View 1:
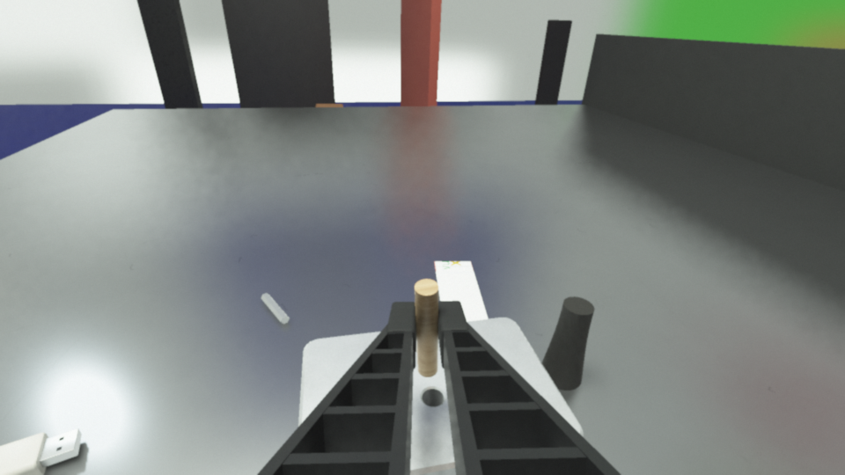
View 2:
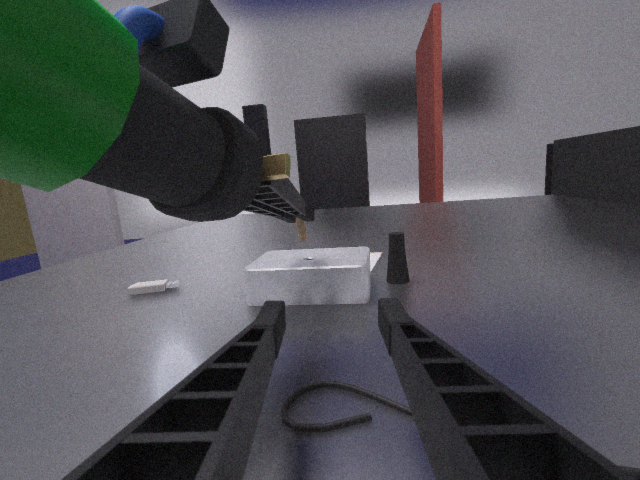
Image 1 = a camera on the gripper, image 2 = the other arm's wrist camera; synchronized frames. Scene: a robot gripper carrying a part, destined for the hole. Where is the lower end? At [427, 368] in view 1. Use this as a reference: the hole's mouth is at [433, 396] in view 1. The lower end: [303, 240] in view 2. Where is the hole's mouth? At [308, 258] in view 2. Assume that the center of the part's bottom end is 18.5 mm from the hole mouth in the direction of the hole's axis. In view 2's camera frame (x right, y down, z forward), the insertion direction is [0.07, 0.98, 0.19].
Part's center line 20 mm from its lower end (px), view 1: [427, 335]
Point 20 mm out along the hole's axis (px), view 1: [435, 362]
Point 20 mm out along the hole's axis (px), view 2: [307, 238]
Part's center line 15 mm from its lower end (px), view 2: [300, 224]
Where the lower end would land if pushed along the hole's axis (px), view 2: [305, 259]
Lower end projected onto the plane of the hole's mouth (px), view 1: [426, 400]
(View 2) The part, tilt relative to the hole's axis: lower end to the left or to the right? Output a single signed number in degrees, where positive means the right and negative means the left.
5
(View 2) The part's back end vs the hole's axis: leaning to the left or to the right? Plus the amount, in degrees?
5 degrees left
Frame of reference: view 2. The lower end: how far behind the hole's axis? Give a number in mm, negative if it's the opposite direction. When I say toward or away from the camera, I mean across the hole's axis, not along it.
-0.6
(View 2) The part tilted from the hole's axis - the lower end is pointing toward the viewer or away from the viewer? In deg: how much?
5 degrees away
